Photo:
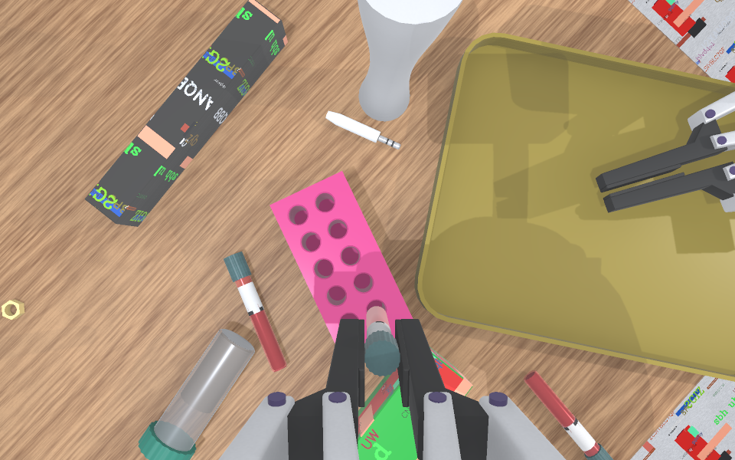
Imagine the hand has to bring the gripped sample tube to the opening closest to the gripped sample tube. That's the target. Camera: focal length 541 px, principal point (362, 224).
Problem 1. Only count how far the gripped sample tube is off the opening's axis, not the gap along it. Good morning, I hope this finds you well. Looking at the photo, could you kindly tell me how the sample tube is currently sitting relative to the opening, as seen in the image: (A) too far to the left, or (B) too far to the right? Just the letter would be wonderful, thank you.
A
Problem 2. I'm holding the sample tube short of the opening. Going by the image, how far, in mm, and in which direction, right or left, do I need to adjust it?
2.1 mm, right
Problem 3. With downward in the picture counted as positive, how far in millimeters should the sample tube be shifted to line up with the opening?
+1.8 mm
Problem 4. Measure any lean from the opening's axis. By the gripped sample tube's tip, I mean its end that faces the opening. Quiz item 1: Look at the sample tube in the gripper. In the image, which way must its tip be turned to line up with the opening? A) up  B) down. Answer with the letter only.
B
